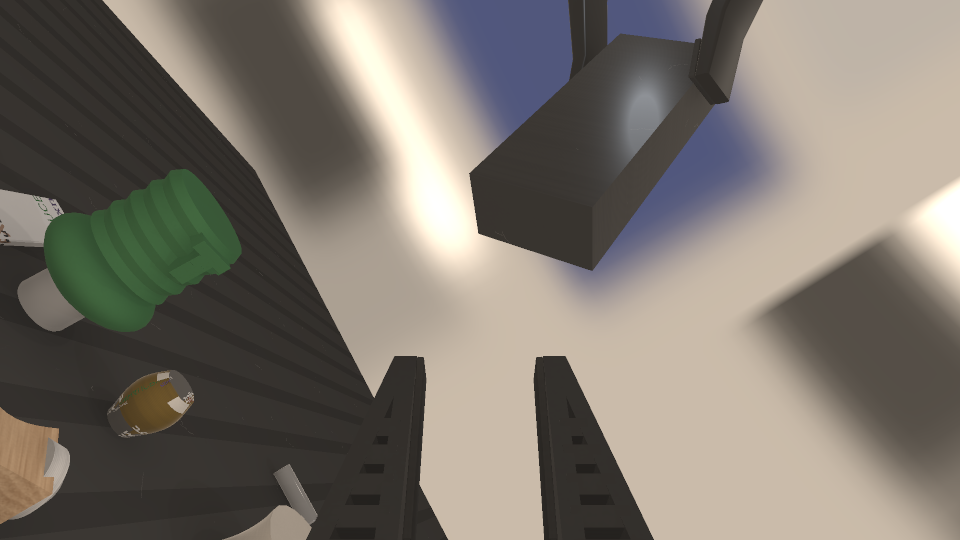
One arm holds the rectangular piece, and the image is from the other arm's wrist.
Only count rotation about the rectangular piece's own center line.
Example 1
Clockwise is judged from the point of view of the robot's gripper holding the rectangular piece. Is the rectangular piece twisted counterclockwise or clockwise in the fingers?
counterclockwise
